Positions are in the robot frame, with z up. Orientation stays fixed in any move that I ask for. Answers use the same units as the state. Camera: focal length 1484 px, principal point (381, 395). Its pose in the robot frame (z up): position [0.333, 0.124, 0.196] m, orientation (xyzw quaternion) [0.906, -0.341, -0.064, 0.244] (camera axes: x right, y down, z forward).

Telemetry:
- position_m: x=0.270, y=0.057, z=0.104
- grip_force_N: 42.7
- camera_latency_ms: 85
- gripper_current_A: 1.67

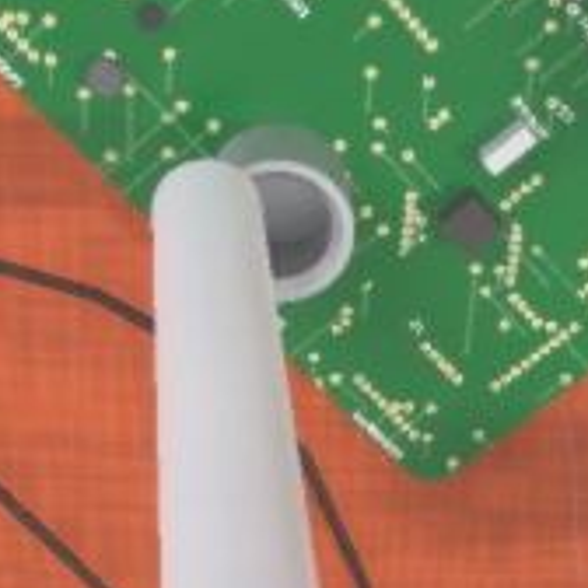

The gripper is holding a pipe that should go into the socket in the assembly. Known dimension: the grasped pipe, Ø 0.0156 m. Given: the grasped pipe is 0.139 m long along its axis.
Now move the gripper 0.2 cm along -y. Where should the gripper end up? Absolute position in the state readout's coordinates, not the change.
x=0.270, y=0.055, z=0.104
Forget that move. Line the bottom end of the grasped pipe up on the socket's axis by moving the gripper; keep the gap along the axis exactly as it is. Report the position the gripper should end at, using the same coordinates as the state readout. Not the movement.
x=0.275, y=0.047, z=0.104
